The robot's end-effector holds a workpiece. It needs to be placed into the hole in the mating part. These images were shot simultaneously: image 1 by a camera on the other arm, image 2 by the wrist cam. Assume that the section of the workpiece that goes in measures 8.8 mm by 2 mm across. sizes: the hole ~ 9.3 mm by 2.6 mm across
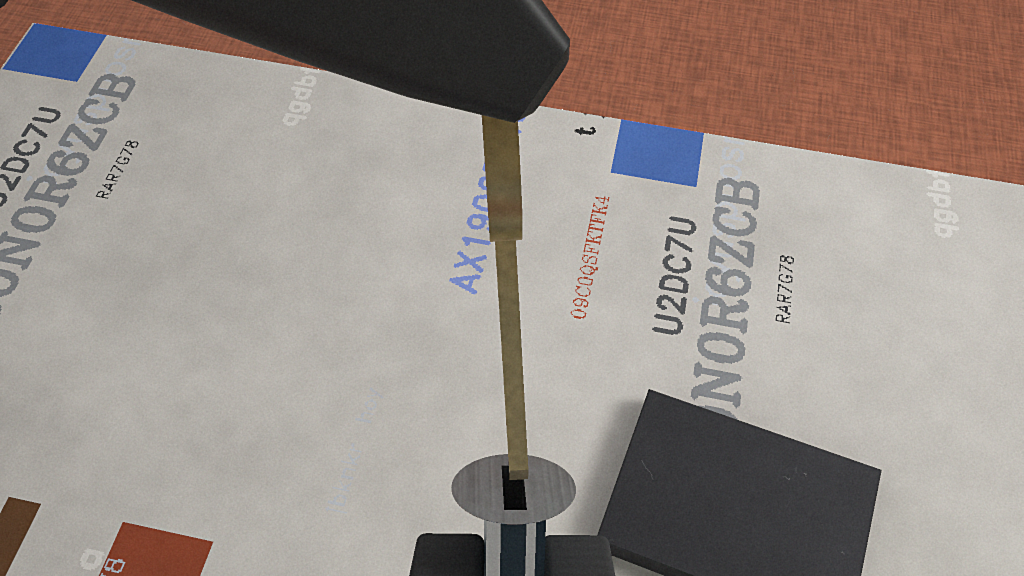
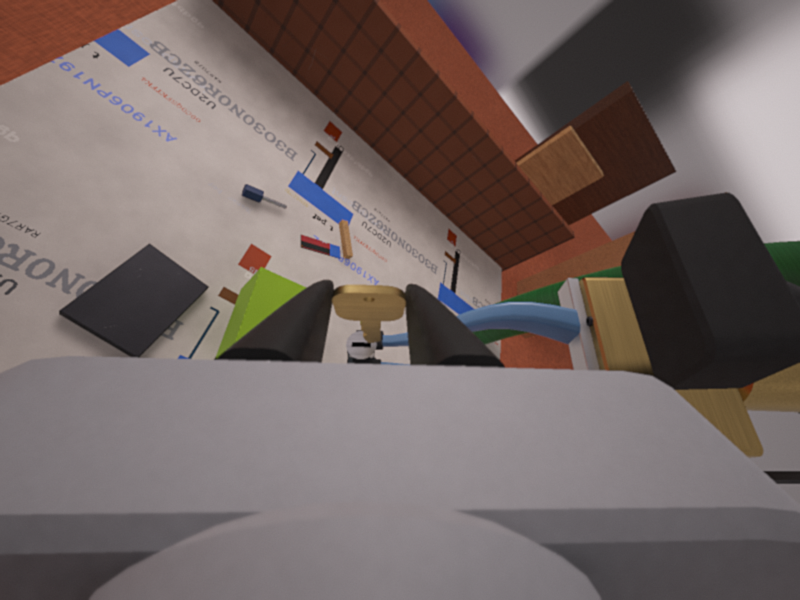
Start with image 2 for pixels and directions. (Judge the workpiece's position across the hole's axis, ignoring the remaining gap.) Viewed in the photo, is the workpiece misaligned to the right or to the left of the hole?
Right

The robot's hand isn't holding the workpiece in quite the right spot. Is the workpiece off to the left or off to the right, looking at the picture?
It's off to the right.

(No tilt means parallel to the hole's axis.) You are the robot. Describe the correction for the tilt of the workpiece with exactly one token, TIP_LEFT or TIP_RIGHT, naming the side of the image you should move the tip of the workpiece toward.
TIP_LEFT

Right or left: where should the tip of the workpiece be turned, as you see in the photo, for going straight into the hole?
left

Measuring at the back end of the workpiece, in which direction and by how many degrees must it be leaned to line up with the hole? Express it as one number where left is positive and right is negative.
-2°

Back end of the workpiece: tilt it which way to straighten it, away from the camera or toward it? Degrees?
Away from the camera, 4°
